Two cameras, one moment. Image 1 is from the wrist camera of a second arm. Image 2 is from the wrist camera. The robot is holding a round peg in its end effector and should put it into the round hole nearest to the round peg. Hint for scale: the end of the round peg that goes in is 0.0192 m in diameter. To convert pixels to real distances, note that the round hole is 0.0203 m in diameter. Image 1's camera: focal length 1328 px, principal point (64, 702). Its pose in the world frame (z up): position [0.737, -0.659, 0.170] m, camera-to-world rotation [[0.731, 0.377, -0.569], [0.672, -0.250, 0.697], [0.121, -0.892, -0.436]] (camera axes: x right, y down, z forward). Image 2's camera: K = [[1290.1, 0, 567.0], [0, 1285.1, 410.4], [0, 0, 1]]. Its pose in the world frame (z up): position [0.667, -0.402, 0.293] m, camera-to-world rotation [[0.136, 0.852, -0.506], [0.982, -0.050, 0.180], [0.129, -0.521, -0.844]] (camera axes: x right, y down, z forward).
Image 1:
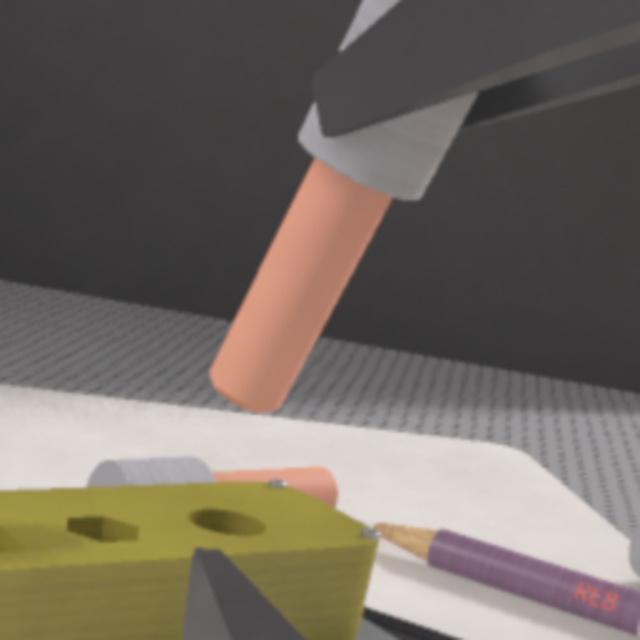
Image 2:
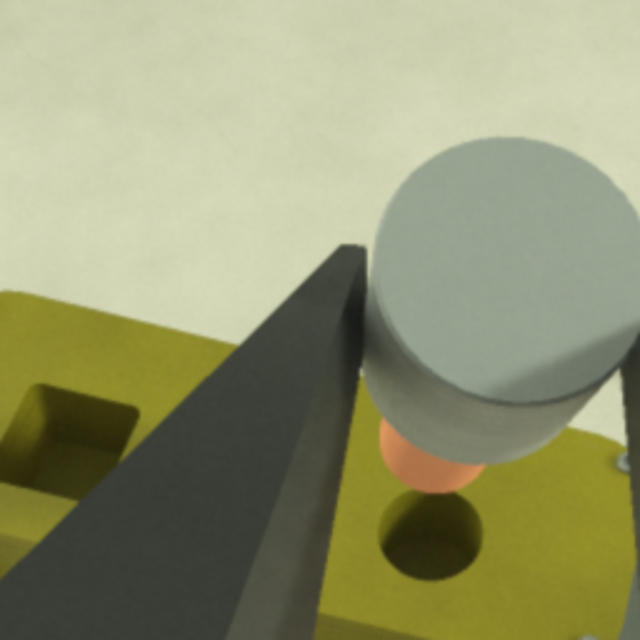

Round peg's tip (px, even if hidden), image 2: (434, 440)
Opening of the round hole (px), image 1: (226, 522)
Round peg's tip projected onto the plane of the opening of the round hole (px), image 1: (219, 520)
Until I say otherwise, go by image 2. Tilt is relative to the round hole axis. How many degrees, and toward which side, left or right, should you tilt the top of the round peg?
4 degrees, left
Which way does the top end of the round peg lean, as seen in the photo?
Right
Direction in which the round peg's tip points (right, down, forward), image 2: [-0.19, 0.22, 0.96]
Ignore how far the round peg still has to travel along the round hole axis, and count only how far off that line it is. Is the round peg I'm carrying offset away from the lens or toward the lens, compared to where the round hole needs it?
It's offset away from the lens.
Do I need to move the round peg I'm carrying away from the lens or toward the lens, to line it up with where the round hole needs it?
I need to move it toward the lens.
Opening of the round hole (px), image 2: (431, 532)
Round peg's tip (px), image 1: (242, 394)
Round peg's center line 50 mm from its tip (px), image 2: (469, 367)
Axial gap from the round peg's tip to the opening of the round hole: 32.2 mm
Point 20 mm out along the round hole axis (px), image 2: (435, 484)
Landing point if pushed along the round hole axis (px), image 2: (427, 523)
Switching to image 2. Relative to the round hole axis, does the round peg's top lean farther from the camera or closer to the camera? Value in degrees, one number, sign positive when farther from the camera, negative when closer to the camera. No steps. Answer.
-18
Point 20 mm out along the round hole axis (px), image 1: (241, 445)
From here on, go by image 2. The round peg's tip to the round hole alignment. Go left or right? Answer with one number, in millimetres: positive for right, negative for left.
0.7
